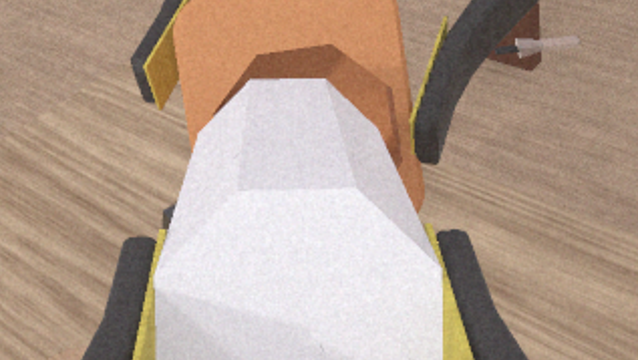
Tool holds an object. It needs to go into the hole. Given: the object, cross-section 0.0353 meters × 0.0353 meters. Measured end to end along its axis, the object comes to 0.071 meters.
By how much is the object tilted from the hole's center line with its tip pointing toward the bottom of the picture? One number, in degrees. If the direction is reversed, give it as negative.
0.3

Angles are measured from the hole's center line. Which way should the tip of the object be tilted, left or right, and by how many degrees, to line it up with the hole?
Right, 2.1 degrees

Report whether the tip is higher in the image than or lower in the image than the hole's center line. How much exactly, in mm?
Higher, 0.1 mm

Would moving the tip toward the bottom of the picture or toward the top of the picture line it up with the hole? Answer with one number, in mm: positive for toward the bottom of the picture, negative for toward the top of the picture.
0.1

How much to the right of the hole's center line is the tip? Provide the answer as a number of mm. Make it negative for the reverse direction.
-3.7

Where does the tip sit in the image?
x=289, y=167

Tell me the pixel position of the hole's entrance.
x=307, y=138

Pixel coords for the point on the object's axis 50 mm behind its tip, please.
x=295, y=265

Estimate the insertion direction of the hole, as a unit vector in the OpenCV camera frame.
[0.02, -0.06, 1.00]

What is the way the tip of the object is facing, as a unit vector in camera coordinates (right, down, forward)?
[-0.01, -0.06, 1.00]

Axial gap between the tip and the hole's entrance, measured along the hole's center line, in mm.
Hard to tell when looking along the axis: probably 6 to 28 mm. A side view would settle it.

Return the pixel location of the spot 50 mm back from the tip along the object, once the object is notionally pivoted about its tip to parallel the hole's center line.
x=282, y=267

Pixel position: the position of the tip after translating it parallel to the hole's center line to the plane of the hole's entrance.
x=290, y=137
